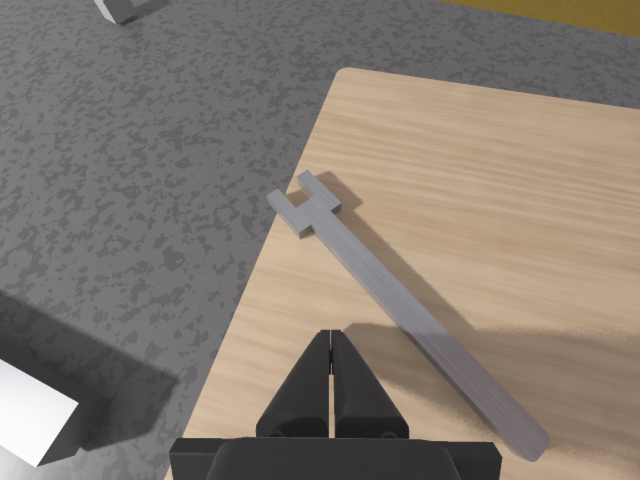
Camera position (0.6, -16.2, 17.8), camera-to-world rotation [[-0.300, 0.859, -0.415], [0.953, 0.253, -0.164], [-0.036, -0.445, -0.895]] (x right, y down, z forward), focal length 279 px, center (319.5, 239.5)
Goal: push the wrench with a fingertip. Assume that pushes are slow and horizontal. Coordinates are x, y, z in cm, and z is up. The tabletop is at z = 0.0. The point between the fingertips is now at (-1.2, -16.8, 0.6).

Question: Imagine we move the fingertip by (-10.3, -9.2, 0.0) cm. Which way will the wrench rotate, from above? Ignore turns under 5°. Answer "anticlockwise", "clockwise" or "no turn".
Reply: no turn
